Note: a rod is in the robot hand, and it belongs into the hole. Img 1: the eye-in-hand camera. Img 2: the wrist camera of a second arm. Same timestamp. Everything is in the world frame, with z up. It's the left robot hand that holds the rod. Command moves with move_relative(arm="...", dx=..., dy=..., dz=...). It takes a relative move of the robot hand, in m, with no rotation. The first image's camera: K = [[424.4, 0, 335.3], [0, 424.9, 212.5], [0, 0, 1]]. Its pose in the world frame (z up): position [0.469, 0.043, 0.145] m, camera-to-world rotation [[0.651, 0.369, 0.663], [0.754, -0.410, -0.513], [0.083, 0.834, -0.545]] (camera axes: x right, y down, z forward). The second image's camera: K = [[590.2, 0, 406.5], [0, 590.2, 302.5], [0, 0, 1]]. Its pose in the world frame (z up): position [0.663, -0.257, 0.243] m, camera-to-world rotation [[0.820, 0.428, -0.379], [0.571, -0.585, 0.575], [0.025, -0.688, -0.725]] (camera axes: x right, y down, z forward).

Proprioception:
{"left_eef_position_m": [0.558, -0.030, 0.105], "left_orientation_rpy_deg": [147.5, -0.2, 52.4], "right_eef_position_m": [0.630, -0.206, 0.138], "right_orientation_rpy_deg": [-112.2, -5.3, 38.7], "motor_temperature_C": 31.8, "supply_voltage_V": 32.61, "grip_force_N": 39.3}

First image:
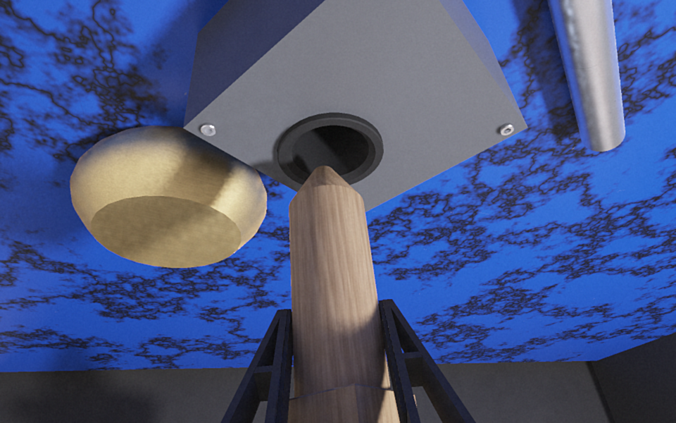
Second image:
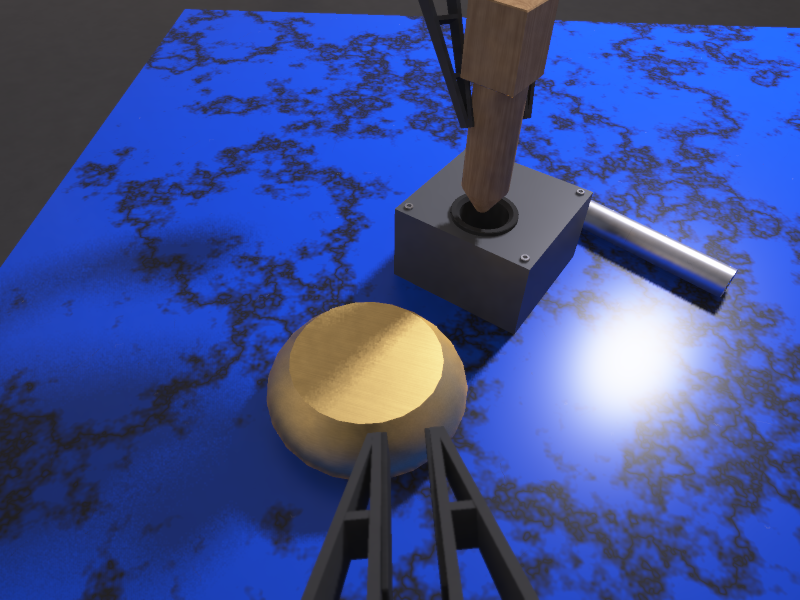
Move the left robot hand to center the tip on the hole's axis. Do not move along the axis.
move_relative(arm="left", dx=0.000, dy=0.004, dz=0.000)

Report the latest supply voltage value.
32.61 V
